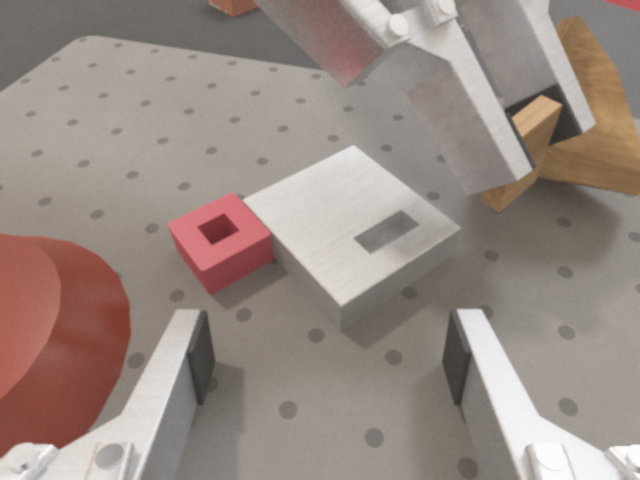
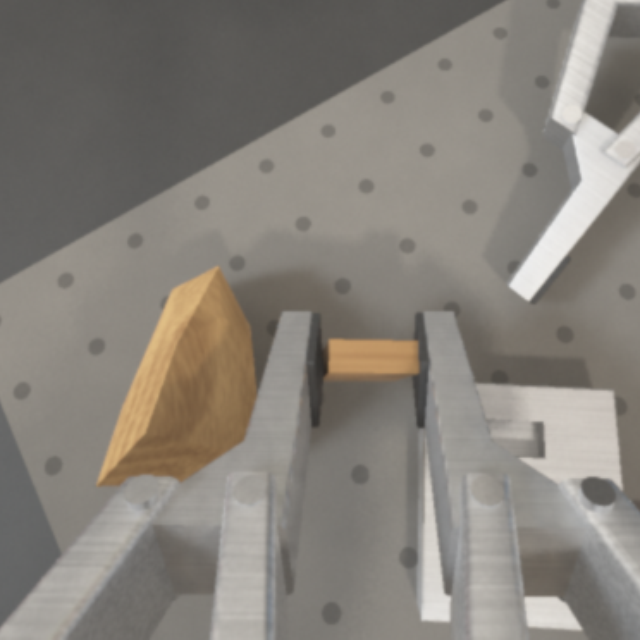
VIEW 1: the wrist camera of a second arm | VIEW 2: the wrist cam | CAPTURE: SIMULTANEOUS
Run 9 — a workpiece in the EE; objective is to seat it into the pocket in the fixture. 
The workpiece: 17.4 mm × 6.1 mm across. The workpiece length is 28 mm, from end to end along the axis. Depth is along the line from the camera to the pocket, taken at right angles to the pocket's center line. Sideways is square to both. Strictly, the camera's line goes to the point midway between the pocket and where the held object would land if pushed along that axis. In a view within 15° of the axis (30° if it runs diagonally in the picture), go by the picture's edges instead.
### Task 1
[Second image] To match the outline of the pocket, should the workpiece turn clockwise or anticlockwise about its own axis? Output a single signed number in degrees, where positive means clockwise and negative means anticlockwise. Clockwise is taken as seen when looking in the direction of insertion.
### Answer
3

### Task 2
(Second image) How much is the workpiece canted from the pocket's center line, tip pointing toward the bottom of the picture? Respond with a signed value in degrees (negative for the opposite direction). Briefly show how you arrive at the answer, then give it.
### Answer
Tip at [357, 367]
20 mm back along its center line: [368, 360]
If it were straight, that would be at [355, 359]
The difference has a component of 0.5 px toward the bottom of the picture
At about 5.03 px/mm, that's 0.5 / 5.03 = 0.1 mm
Its back end leans asin(0.1 / 20) = 0° that way
Answer: 0

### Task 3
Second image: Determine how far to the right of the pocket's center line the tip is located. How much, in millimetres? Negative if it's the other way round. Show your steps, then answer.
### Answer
Tip at [357, 367], pocket at [503, 437]
Gap along the axis ≈ 6.4 mm
Pushed straight in, it lands at [357, 369]
Its miss has a component of 143.1 px to the left
Scale that way ≈ 4.14 px/mm
Offset = 143.1 / 4.14 = 34.6 mm
Answer: -34.6

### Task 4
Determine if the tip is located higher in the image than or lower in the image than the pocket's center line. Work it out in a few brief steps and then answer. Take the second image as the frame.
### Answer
Tip at [357, 367], pocket at [503, 437]
Gap along the axis ≈ 6.4 mm
Pushed straight in, it lands at [357, 369]
Its miss has a component of 68.3 px toward the top of the picture
Scale that way ≈ 4.33 px/mm
Offset = 68.3 / 4.33 = 15.8 mm
Answer: higher

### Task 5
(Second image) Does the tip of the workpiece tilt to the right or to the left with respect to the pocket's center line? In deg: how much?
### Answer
left, 8°
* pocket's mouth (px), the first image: [386, 231]
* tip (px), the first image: [508, 191]
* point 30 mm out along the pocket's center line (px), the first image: [398, 149]
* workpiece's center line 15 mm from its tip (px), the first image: [519, 154]
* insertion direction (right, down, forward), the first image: [0.01, 0.66, 0.75]
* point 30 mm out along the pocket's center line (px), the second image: [539, 443]
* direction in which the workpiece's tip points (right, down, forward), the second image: [-0.12, 0.31, 0.94]
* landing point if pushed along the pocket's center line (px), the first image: [502, 206]
